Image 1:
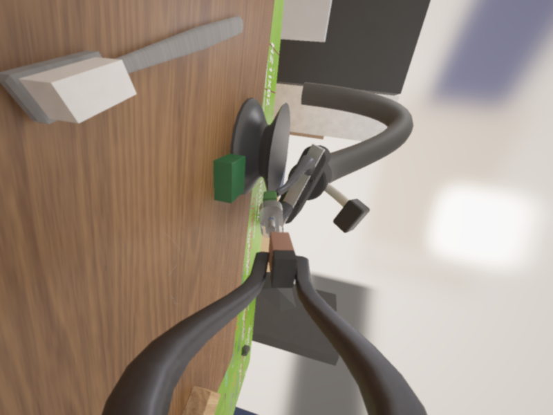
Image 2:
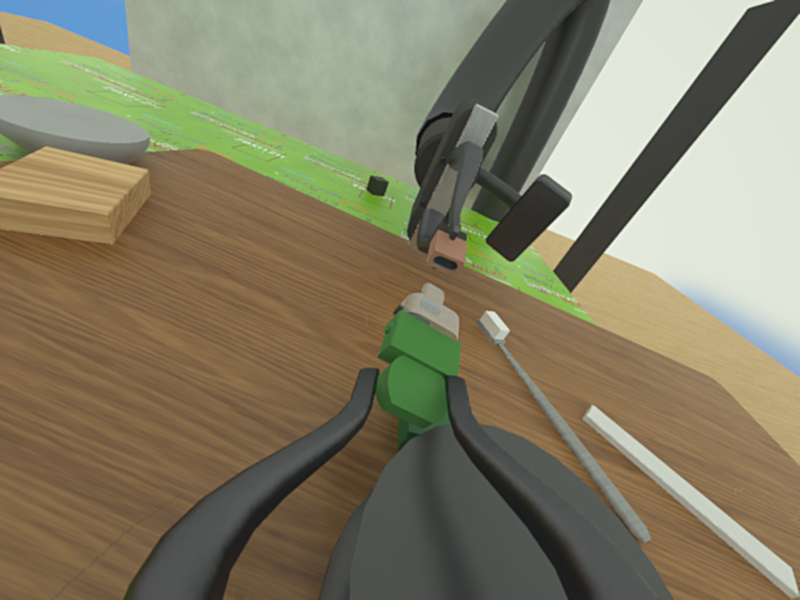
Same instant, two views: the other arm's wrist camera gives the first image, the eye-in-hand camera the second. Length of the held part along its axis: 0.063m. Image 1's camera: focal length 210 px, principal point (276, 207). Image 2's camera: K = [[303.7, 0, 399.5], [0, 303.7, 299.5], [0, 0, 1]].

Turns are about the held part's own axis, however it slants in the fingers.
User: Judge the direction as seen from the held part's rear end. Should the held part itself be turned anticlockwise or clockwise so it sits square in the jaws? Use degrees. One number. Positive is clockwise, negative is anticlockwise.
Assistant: -28.0

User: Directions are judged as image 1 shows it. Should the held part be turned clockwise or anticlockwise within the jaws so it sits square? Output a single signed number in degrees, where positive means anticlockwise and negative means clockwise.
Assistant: -28.0
